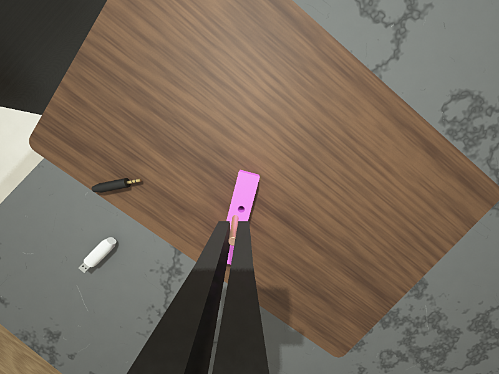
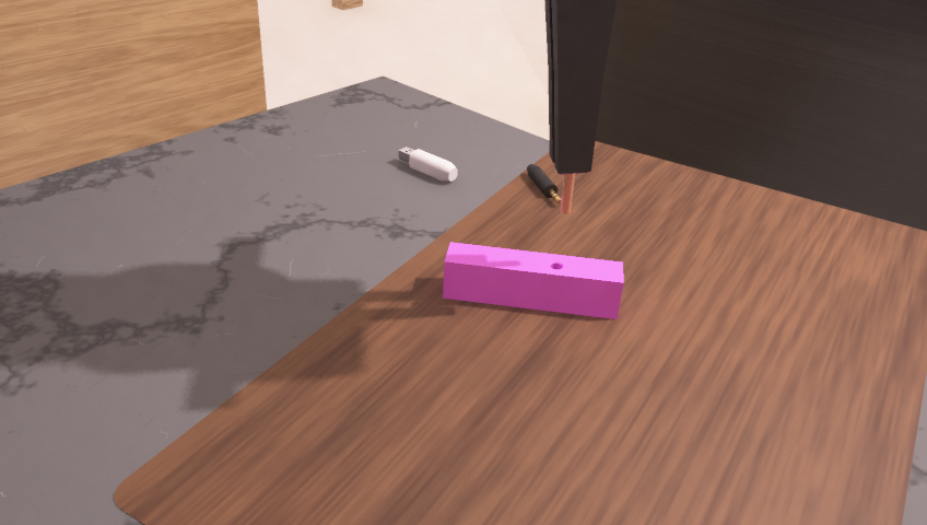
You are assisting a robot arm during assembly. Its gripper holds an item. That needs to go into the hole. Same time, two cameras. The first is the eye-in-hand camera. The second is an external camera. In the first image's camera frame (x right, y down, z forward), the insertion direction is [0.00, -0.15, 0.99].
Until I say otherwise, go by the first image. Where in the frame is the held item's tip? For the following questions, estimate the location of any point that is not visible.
(235, 217)
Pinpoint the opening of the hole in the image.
(241, 209)
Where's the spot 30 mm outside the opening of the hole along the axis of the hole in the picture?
(239, 220)
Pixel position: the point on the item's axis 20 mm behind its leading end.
(234, 227)
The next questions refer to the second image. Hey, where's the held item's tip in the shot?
(565, 211)
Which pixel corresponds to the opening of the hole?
(556, 265)
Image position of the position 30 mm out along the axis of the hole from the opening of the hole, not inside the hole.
(563, 214)
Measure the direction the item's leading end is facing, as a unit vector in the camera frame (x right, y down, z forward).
[-0.04, 0.82, 0.57]
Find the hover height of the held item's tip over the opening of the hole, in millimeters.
30.0
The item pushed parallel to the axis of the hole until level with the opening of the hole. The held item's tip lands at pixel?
(558, 262)
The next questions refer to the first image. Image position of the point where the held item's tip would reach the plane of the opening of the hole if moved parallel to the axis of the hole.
(237, 207)
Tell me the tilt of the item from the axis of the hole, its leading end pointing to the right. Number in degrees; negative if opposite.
-2
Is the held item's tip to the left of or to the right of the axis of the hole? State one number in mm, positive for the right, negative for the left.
-3.5
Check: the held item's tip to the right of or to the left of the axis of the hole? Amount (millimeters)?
3.5 mm left
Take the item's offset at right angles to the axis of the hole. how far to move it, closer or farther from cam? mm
farther, 1.1 mm
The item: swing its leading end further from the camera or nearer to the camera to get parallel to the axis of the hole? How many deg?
1 degree further
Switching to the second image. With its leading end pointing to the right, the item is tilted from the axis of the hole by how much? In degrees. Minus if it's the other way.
1
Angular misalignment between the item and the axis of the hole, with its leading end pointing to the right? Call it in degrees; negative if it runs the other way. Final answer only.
1
